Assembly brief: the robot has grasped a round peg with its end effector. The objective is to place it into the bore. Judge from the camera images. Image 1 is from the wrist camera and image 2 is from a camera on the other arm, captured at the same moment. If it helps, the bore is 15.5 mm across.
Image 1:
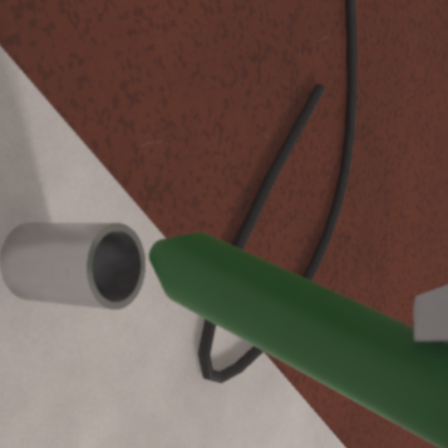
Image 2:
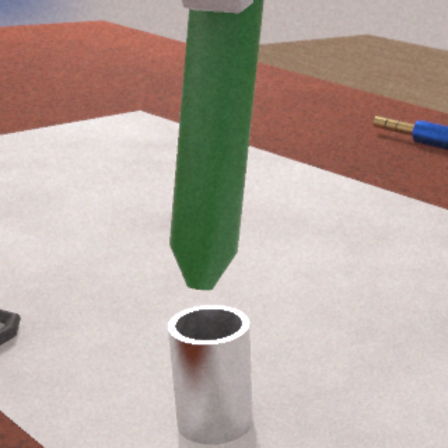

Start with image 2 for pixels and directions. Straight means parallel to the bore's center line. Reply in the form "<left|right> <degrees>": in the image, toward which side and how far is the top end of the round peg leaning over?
right 9
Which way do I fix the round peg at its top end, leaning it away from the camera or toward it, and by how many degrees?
Toward the camera, 16°
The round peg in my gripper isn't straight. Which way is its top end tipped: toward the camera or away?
Away from the camera.
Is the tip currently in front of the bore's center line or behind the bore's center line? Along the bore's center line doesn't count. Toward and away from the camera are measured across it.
in front
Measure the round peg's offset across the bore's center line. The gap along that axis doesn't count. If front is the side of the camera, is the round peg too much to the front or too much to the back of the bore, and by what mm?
Too much to the front, 3.1 mm.
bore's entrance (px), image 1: (117, 266)
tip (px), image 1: (158, 252)
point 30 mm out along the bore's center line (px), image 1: (234, 273)
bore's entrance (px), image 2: (209, 323)
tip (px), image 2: (200, 287)
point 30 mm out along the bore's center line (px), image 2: (201, 201)
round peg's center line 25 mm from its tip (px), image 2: (210, 174)
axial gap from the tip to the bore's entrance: 11.1 mm
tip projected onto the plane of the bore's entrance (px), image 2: (203, 330)
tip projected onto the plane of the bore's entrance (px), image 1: (119, 250)
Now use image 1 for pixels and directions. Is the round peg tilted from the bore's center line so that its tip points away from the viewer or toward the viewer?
away
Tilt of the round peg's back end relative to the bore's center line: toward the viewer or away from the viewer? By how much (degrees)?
3° toward
